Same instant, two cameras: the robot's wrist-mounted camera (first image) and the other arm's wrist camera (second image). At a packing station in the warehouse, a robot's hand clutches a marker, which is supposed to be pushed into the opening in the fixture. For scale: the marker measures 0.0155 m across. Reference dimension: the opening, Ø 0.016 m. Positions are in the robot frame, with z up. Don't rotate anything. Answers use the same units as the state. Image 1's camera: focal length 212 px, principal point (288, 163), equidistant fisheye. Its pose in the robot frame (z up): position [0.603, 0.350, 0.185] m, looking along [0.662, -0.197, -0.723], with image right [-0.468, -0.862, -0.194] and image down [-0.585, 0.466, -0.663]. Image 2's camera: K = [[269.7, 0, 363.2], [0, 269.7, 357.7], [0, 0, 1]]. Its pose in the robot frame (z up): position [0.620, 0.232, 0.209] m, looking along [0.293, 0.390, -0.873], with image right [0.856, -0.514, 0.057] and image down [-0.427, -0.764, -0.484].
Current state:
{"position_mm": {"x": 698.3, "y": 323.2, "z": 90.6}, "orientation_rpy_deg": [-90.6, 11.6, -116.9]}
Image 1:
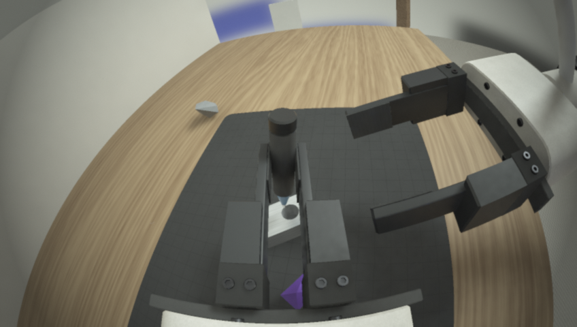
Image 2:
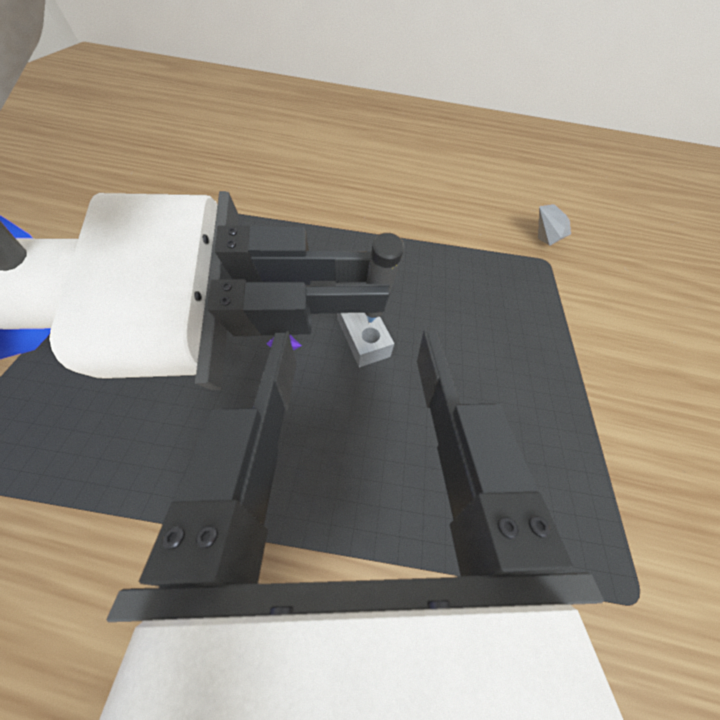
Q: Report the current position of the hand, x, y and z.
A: {"x": 698.3, "y": 323.2, "z": 90.6}
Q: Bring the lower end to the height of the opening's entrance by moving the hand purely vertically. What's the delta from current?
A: {"x": 0.0, "y": 0.0, "z": -12.1}
